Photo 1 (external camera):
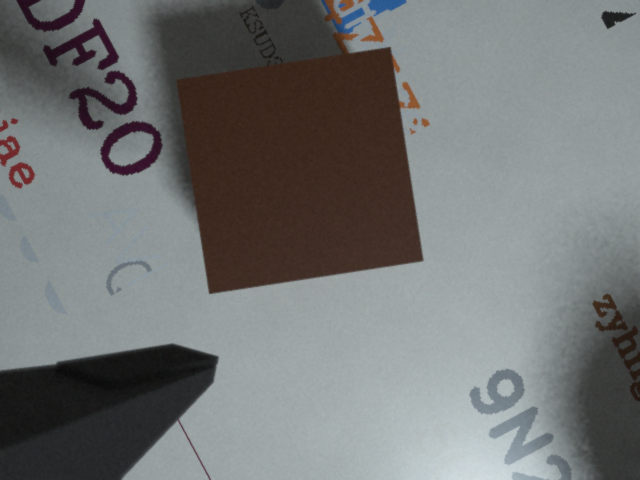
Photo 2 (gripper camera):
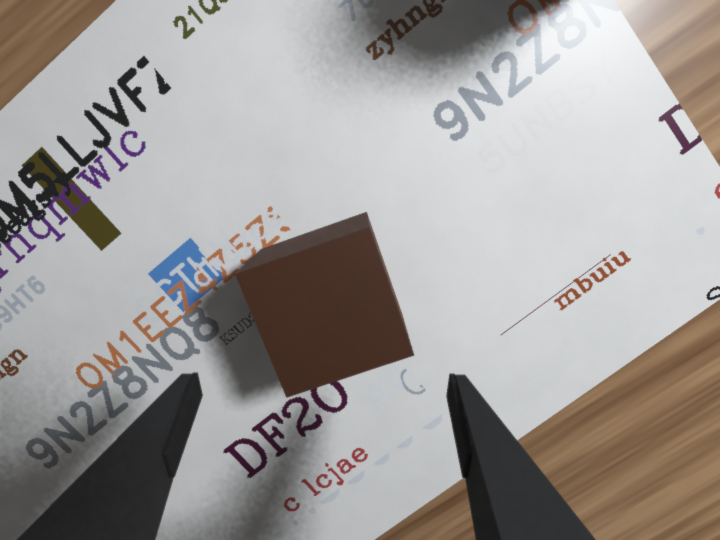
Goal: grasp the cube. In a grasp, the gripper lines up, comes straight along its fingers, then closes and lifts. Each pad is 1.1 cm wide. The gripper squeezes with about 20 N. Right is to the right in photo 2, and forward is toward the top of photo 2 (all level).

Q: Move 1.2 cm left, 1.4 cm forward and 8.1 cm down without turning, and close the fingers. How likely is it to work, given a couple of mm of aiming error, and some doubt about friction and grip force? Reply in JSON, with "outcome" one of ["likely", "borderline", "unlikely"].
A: {"outcome": "unlikely"}

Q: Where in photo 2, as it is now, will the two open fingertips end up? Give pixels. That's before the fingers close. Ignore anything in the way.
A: (224, 282) and (394, 282)

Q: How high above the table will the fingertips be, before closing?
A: 1.3 cm

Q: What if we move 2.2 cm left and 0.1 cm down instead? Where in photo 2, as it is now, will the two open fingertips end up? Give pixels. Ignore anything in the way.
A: (132, 382) and (379, 383)

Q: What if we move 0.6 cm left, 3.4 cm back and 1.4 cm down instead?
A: (201, 453) and (419, 454)
